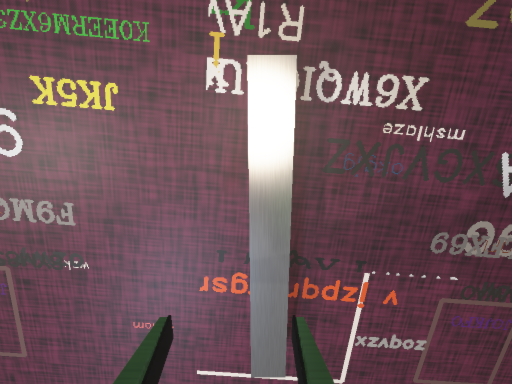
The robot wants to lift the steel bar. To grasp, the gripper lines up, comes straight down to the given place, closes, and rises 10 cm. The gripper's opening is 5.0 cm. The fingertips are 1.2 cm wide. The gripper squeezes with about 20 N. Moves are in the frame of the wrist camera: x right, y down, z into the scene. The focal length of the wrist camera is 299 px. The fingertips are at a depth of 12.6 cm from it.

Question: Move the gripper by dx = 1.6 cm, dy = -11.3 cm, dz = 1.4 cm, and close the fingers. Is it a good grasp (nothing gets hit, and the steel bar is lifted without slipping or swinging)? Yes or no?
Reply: No

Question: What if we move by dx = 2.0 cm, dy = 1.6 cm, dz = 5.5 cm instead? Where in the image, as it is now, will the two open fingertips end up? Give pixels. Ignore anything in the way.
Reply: (231, 312) and (314, 312)

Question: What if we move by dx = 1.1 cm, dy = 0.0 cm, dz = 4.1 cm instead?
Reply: (213, 293) and (303, 293)

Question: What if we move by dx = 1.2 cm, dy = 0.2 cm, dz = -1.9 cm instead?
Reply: (192, 354) and (332, 354)

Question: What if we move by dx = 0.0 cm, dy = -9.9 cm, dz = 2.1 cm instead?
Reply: (184, 104) and (286, 104)

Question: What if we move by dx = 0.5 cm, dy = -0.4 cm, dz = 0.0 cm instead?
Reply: (184, 316) and (303, 316)
